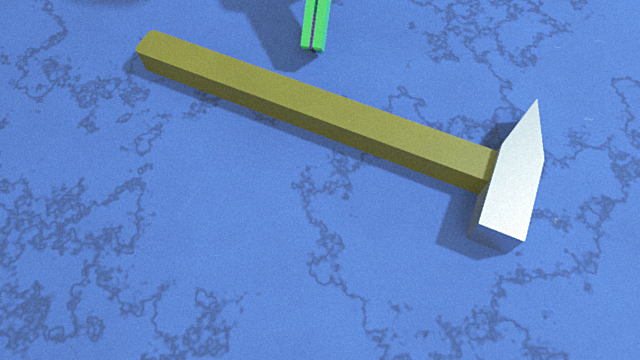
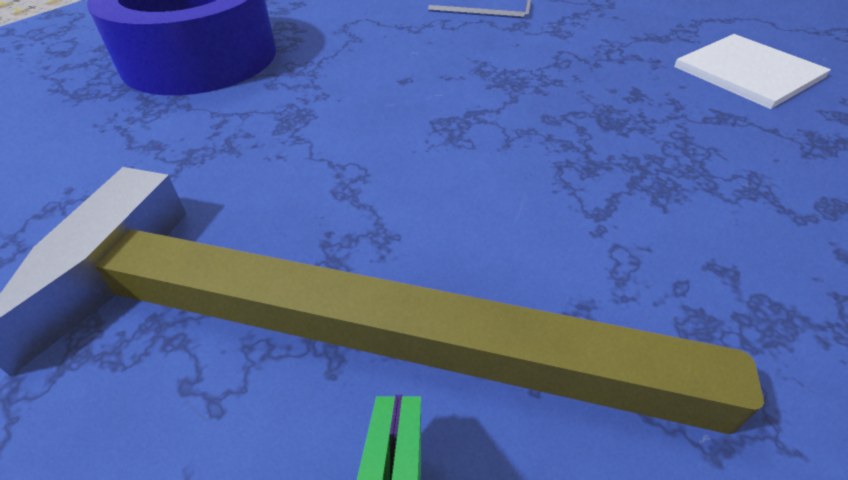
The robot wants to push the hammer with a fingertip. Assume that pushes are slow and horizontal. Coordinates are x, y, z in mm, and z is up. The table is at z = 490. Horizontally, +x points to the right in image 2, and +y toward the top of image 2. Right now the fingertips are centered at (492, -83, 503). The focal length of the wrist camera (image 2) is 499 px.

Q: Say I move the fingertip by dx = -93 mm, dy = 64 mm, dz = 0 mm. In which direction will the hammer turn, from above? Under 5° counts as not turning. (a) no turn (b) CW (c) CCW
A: c

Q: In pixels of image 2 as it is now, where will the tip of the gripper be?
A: (179, 279)

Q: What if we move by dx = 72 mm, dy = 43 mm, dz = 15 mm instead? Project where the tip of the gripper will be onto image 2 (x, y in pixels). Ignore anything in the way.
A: (600, 294)

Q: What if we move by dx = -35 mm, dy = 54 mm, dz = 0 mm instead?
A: (316, 296)

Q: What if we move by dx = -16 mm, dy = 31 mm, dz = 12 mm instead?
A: (353, 328)
